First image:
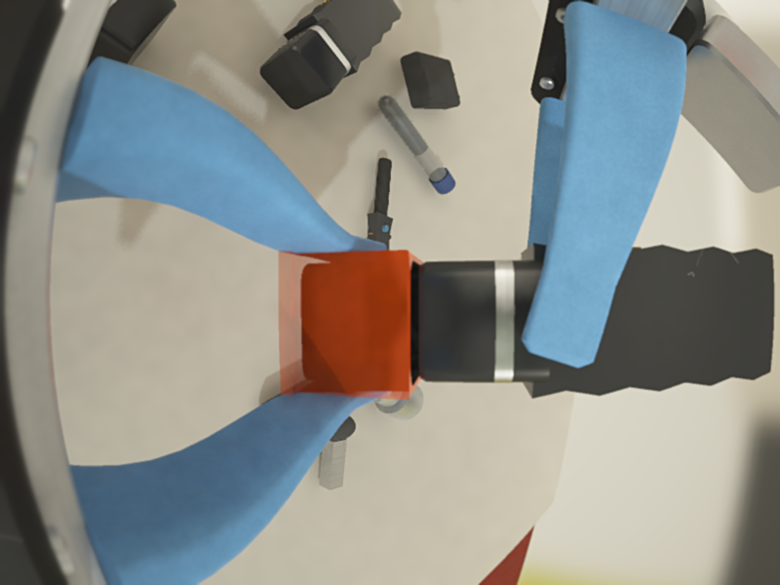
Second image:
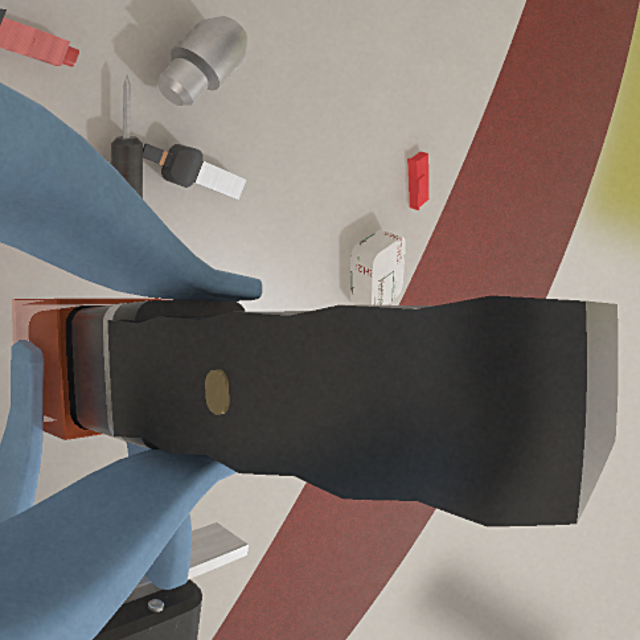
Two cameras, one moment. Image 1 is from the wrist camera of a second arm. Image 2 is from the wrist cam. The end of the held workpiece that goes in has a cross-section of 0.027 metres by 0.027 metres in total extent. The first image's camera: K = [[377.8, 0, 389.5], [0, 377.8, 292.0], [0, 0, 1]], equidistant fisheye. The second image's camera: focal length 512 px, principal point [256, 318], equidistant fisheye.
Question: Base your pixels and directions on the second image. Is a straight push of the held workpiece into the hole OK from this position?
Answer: Yes. It's lined up and straight, so slide it straight in.
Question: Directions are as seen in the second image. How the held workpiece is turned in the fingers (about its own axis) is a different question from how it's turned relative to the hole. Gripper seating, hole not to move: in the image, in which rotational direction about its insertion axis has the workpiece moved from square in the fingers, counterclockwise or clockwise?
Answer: Counterclockwise
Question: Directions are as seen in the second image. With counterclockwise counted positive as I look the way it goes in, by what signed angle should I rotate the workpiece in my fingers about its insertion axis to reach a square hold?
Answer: -2°
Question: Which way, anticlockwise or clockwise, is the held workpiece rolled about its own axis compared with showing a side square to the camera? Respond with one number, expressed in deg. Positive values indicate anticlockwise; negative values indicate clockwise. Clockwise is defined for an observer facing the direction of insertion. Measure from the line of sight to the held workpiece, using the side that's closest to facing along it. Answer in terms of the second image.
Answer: 8
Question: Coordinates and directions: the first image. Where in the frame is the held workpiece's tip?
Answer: [425, 319]
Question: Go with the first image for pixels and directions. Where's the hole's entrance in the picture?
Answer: [419, 320]
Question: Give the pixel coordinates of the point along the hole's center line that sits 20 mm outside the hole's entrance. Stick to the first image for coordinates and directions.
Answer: [500, 320]
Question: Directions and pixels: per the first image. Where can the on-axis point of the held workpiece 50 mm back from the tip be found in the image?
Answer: [620, 317]
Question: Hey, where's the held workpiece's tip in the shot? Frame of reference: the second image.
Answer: [123, 366]
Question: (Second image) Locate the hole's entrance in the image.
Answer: [121, 365]
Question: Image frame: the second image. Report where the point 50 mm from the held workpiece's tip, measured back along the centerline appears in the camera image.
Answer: [283, 377]
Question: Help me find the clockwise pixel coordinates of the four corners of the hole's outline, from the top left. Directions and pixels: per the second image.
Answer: [64, 305], [167, 305], [172, 416], [71, 432]
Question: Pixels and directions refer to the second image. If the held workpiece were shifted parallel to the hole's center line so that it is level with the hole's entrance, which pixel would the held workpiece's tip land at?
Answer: [120, 365]
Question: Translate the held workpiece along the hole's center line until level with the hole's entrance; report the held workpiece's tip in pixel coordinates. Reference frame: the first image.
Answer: [419, 319]
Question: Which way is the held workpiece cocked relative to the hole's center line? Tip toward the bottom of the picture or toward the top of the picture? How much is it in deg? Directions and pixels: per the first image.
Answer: 0 degrees
